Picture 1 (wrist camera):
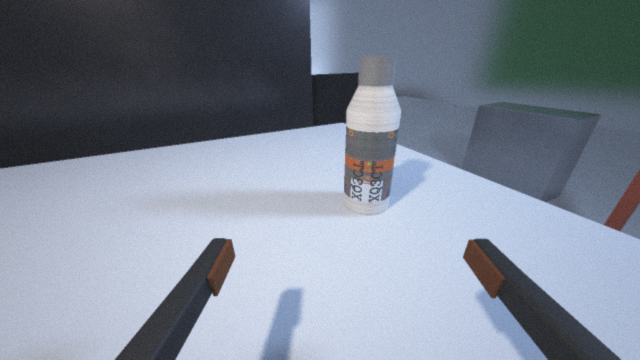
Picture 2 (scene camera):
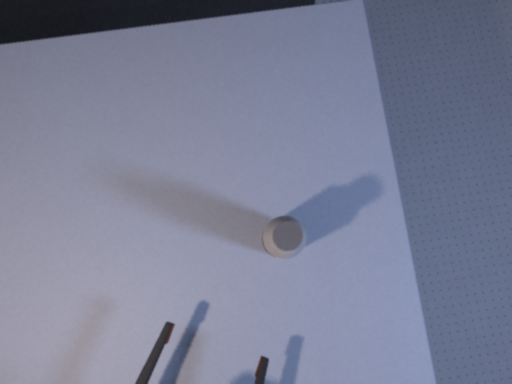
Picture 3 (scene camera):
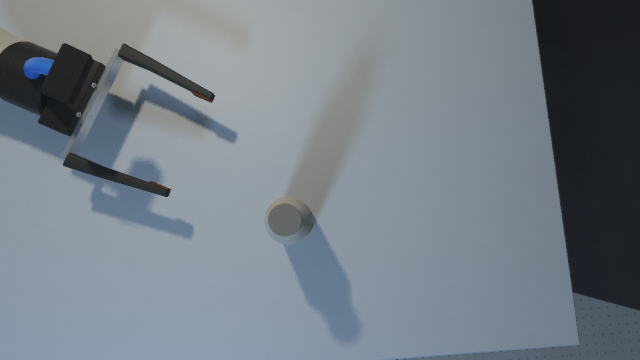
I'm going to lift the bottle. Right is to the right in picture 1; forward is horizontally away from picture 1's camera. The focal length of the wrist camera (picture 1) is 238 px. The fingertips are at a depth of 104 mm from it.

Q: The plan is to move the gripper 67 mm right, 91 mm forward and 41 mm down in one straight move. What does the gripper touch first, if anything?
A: The table
